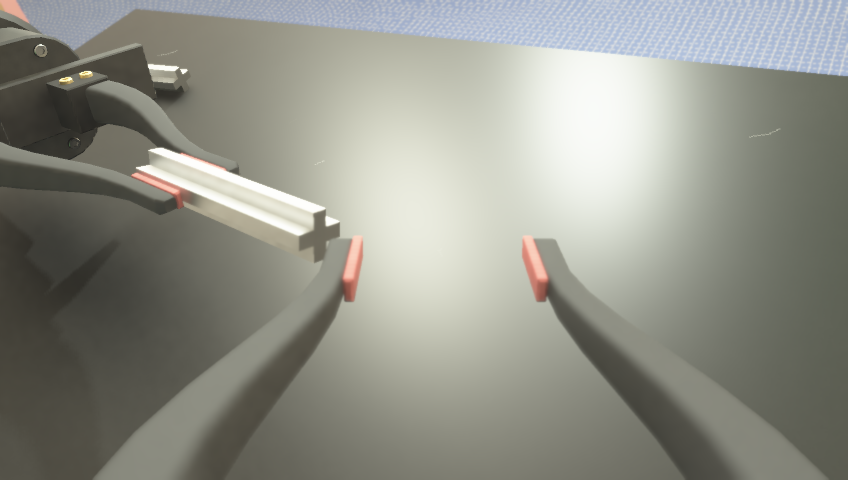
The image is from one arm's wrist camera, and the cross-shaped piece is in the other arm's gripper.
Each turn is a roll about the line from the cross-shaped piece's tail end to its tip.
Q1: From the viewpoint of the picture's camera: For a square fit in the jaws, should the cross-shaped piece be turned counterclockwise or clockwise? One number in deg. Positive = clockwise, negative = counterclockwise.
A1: -11.6

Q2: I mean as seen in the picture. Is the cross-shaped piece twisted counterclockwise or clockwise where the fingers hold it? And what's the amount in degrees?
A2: 11.6° clockwise
